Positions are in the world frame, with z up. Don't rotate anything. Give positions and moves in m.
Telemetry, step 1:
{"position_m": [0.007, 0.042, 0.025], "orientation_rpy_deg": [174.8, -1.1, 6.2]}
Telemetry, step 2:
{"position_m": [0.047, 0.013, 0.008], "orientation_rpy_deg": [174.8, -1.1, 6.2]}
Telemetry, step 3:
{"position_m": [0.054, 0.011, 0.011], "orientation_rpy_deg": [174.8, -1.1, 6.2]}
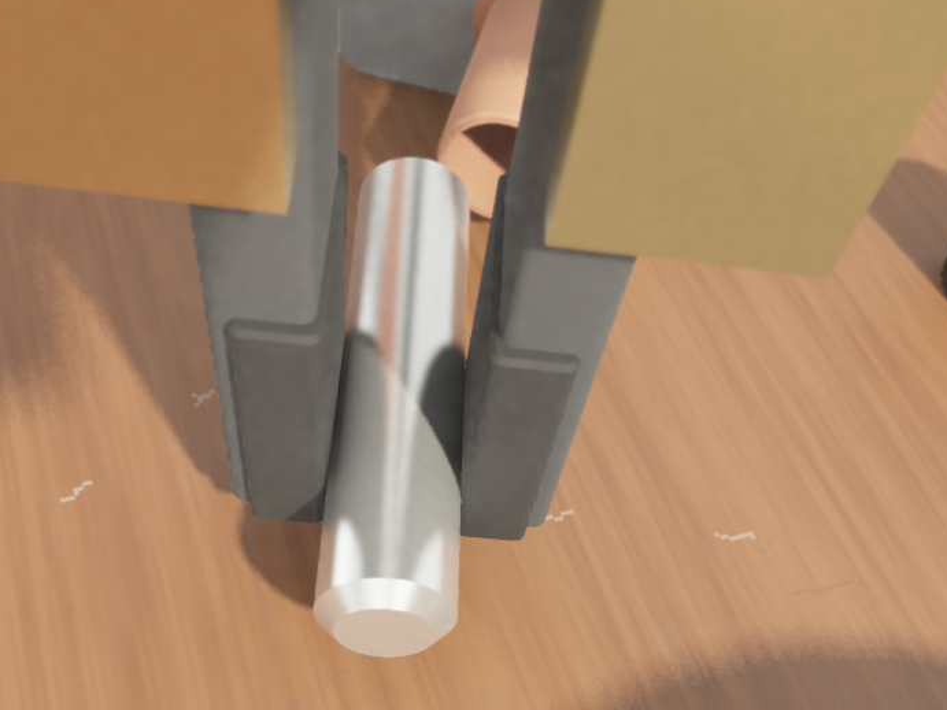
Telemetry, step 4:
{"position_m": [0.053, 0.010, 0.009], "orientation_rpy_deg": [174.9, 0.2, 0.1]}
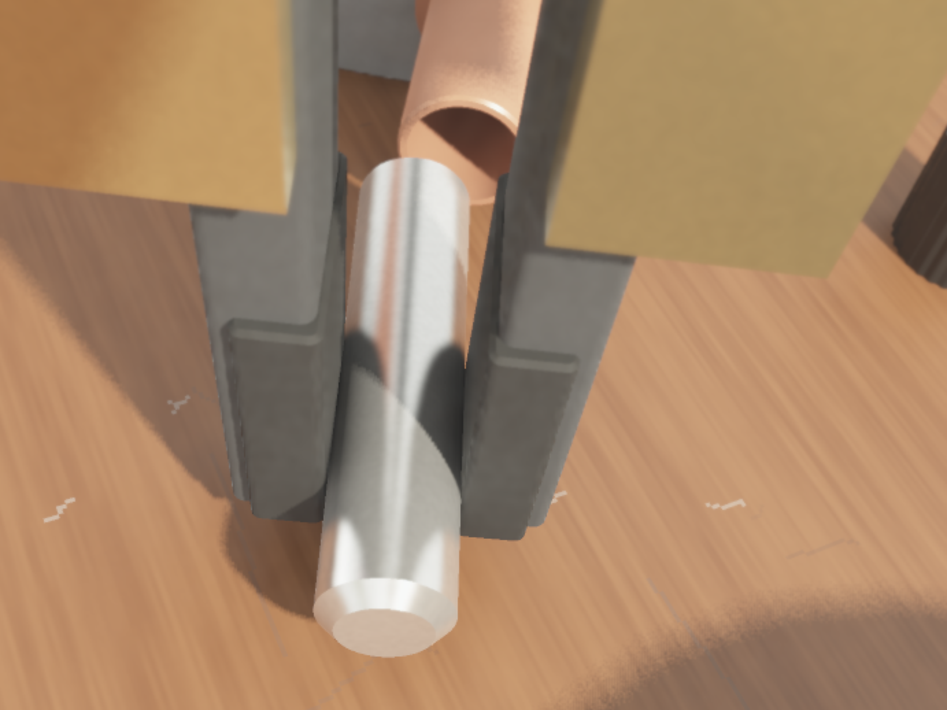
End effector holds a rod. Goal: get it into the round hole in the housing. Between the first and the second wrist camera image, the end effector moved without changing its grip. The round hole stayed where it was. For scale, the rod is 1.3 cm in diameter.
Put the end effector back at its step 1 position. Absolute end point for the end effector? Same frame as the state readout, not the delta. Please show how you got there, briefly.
Now at [0.053, 0.010, 0.009]
Move by [-0.046, 0.032, 0.016]
x: 0.053 - 0.046 = 0.007
y: 0.010 + 0.032 = 0.042
z: 0.009 + 0.016 = 0.025
Answer: [0.007, 0.042, 0.025]
